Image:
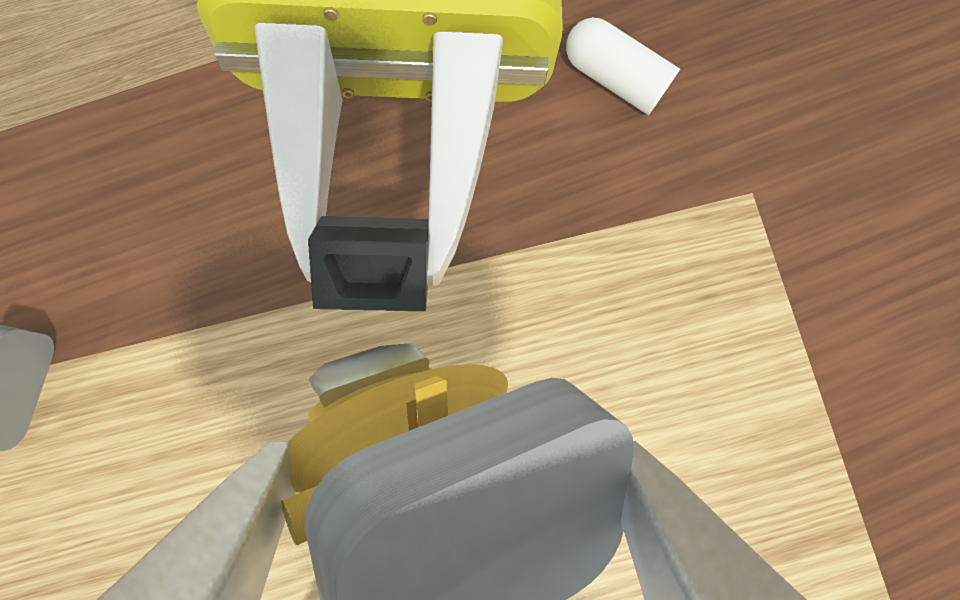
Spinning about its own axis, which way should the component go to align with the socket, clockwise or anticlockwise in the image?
It should go clockwise.
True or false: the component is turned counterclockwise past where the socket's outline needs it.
True
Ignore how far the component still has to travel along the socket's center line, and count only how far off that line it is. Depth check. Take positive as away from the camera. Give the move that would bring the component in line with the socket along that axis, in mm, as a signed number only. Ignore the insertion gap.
-4
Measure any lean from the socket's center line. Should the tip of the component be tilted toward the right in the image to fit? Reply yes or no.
yes
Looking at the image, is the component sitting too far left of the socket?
No
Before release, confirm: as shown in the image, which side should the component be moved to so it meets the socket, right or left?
Left
